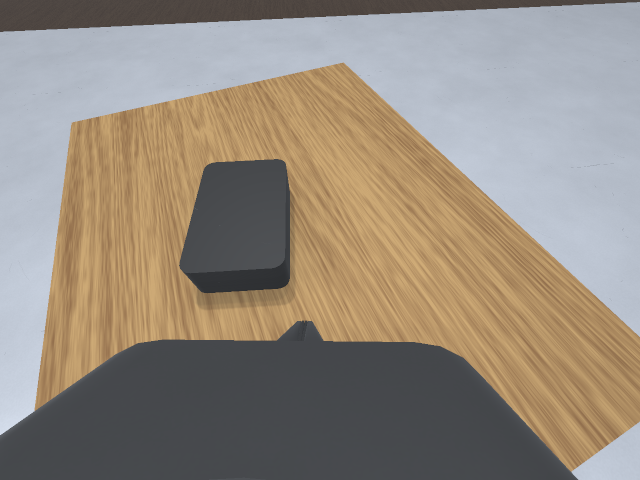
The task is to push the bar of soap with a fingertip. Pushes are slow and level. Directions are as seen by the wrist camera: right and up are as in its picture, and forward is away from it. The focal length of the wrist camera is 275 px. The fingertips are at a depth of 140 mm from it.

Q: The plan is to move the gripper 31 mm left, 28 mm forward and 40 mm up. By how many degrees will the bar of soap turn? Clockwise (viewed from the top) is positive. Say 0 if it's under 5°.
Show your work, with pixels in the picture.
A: The push goes from [304, 325] to [256, 246].
In the picture, it goes mostly up.
The center of mass is at [244, 220]. Projected to the push's height, it's at [247, 228].
The push's line passes through the center of mass.
Pushing up, through the center of mass, slides it with almost no turn.
Answer: 0
